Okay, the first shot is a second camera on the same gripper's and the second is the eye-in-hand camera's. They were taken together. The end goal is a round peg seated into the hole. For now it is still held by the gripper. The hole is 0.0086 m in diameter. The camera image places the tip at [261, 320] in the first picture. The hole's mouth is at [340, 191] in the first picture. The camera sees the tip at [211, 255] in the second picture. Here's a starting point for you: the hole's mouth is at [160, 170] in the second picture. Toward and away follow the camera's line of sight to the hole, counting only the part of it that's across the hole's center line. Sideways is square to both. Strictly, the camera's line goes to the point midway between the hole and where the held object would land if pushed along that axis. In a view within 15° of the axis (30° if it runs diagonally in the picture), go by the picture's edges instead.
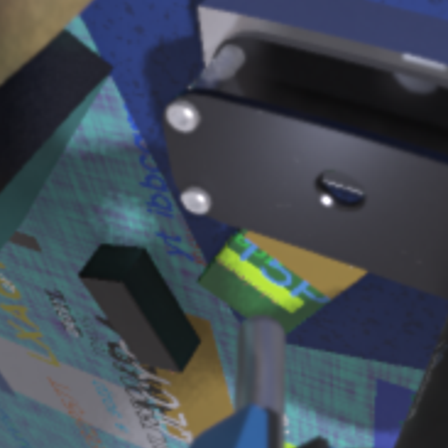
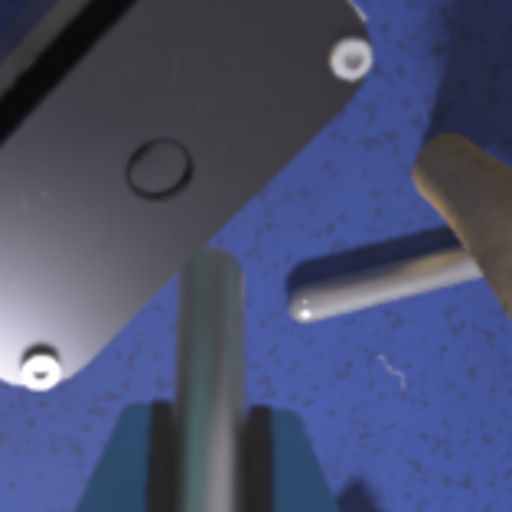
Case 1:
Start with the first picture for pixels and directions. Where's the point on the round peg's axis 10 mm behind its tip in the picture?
[260, 371]
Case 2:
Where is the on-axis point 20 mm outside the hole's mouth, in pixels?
[294, 271]
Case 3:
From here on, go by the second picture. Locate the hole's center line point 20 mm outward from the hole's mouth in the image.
[191, 229]
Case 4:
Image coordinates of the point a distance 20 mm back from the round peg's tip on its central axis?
[209, 397]
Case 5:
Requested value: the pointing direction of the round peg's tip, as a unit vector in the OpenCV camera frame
[0.03, -0.77, 0.64]
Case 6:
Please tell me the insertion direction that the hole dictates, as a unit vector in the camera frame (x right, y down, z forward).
[-0.21, -0.47, 0.86]
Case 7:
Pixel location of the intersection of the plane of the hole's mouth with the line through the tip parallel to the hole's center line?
[160, 161]
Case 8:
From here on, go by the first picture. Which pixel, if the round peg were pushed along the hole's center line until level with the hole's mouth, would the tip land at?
[334, 193]
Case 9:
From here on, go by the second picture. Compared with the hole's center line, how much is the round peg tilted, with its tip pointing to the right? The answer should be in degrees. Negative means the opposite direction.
+21
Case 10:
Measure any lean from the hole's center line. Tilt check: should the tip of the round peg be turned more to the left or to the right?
left
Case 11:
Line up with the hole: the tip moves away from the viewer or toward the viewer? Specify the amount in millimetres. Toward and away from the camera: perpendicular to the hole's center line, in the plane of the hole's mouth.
1.3 mm away
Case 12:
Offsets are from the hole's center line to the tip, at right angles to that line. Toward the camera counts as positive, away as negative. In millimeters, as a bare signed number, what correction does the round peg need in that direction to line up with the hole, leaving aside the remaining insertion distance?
-1.3
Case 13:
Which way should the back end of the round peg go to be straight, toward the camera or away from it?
Toward the camera, by 14°.
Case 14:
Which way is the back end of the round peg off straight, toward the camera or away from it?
Away from the camera, by 14°.
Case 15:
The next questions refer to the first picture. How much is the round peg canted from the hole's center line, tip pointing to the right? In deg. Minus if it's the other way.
-21
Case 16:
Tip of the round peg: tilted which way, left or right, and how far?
21° to the left
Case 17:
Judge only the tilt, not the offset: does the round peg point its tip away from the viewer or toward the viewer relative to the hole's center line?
away
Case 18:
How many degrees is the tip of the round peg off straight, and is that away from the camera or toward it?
14°, away from the camera
